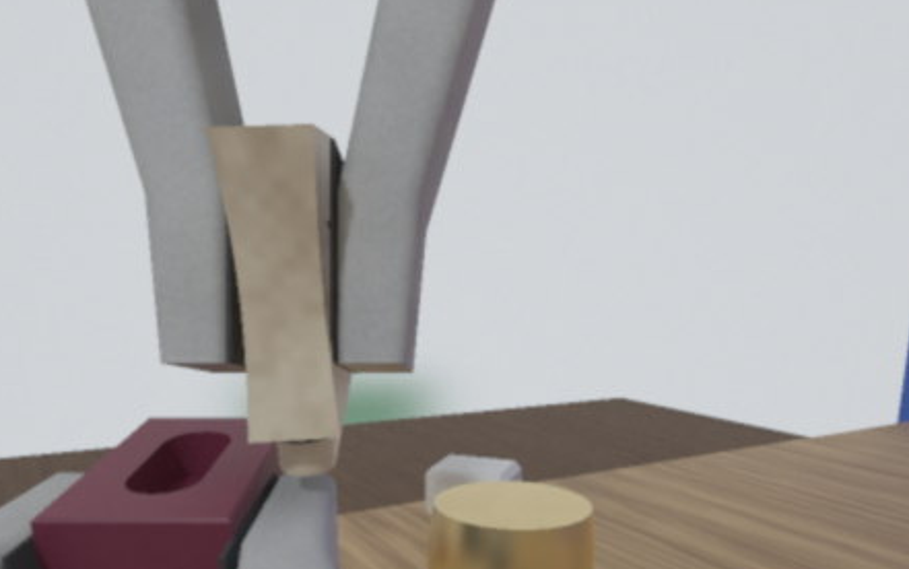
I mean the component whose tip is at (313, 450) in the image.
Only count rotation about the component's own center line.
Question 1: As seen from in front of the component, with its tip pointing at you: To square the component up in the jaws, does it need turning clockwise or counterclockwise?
counterclockwise
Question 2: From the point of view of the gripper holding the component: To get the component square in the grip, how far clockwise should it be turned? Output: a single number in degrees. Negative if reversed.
4
